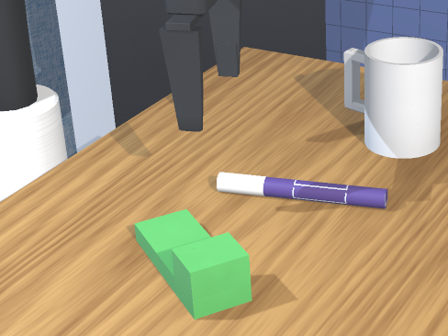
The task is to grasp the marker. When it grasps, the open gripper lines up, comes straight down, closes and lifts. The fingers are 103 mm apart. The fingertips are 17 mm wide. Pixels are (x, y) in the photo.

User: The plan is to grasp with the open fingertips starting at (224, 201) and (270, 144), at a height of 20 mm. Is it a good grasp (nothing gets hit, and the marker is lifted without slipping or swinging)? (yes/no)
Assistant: no
